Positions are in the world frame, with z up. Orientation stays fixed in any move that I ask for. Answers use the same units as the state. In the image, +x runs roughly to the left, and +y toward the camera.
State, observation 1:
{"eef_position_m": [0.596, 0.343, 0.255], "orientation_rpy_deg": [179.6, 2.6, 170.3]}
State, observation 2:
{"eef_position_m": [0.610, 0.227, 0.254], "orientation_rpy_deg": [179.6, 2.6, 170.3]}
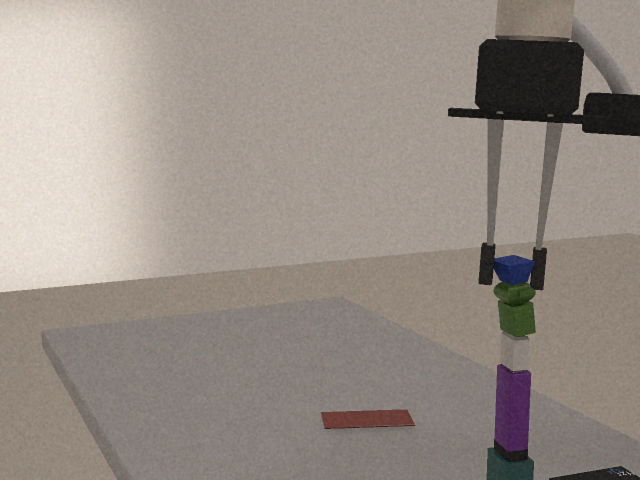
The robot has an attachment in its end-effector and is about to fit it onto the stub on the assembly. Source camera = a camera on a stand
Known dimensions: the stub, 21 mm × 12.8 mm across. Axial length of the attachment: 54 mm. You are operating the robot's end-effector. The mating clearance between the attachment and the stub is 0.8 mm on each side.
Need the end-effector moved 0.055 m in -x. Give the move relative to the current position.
[-0.055, 0.000, 0.000]
